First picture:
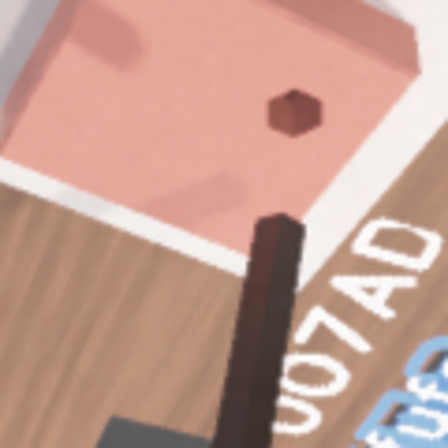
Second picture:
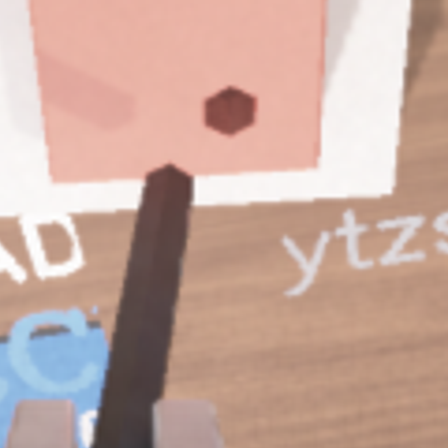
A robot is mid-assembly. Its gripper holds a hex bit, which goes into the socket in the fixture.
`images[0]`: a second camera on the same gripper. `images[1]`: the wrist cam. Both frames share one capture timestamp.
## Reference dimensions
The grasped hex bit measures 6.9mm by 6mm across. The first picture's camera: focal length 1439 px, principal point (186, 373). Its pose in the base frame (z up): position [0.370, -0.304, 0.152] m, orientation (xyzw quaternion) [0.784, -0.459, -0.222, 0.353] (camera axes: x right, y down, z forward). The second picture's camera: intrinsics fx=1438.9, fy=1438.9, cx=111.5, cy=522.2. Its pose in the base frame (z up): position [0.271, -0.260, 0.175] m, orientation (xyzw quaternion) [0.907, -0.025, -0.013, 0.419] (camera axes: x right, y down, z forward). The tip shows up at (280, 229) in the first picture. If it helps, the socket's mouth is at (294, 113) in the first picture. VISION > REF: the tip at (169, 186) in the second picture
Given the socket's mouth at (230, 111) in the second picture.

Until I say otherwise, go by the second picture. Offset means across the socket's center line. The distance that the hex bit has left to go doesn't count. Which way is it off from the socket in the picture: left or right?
Left
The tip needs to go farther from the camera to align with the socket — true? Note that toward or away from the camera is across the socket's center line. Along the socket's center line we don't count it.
No
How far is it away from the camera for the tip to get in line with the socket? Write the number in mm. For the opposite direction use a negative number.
-2.4
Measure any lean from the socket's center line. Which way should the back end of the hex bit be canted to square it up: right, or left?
It should be canted right.
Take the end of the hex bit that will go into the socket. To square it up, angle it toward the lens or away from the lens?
Toward the lens
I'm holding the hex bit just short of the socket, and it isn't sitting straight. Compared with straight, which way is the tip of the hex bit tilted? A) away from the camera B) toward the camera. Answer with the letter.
A
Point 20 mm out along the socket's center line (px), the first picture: (298, 232)
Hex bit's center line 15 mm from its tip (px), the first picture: (263, 327)
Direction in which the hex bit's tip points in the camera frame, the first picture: [0.17, -0.78, 0.60]
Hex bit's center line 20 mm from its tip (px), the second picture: (153, 279)
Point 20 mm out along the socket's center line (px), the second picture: (239, 211)
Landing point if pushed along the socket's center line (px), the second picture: (167, 133)
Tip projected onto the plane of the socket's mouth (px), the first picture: (279, 167)
